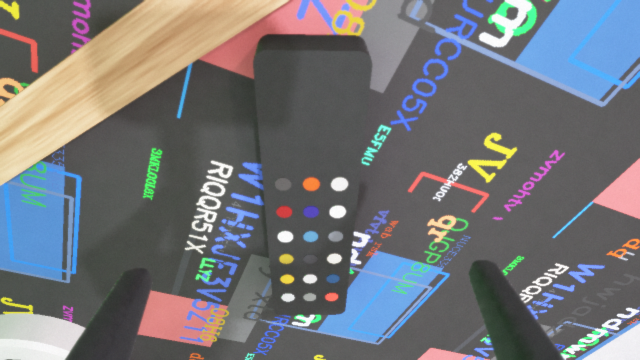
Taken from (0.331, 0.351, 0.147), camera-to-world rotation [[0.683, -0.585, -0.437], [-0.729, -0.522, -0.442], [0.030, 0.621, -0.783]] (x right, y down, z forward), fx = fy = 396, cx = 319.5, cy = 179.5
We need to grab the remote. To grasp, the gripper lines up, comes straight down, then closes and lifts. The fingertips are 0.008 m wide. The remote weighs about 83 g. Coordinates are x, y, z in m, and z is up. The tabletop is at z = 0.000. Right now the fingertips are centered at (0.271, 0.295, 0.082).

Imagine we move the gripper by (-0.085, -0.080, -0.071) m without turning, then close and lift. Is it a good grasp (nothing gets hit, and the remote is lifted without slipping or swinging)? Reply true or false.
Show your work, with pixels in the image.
Open fingertips: (242, 304) and (383, 300)
Their height above the table: 0.011 m
Way in: clear.
The fingers overlap it by 0.005 m from their tips.
Width at the pads: 0.040 m
Once gripped, the pads press on it head-on.
Weight: about 83 g
Center of mass: (310, 205), 0.073 m horizontally from the middle of where it's gripped
The pads can hold that.
Answer: true

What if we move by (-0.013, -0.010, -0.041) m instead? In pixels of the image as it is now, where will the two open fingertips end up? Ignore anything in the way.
(191, 211) and (417, 207)

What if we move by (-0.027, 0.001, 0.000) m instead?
(98, 320) and (387, 312)
